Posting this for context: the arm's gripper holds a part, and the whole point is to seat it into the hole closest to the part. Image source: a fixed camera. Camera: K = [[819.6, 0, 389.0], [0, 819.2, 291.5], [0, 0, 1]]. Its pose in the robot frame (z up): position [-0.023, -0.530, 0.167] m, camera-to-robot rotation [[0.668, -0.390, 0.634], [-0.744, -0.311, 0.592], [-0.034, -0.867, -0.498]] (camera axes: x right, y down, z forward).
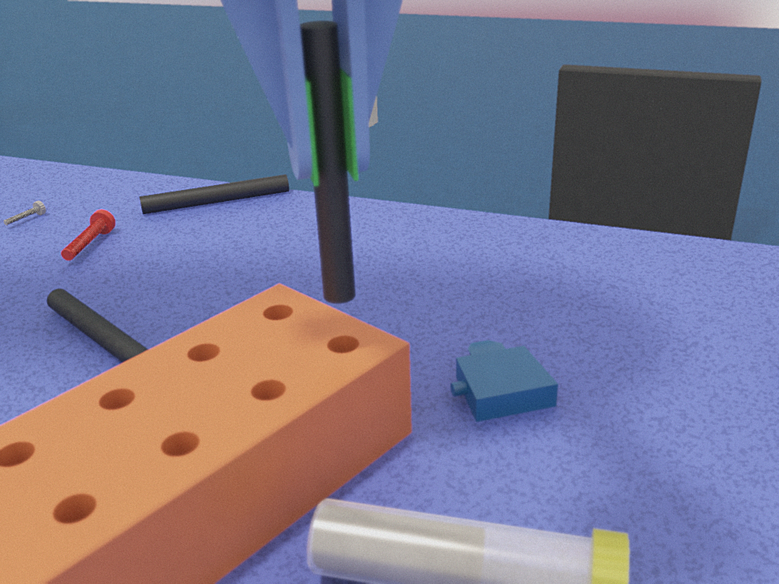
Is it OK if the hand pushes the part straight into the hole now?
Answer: Yes. It's lined up and straight, so push it straight in.
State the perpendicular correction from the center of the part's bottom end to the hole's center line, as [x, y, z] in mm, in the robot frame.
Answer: [0.0, 0.0, 0.0]
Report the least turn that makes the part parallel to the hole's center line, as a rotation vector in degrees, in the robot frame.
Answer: [0, 0, 0]
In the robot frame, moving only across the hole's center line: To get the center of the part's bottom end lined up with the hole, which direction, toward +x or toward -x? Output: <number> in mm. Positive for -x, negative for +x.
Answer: 0.0
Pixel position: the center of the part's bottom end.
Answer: (339,295)
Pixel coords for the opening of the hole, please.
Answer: (343,344)
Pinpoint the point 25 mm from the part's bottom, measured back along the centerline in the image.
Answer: (333,214)
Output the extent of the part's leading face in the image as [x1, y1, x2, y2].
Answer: [323, 287, 355, 303]
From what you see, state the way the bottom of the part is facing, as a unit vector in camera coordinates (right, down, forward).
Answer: [0.04, 0.87, 0.49]
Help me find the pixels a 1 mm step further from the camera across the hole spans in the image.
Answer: 1.9
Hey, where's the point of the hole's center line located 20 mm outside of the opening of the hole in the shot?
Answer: (338,284)
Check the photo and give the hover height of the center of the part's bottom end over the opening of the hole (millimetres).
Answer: 16.6
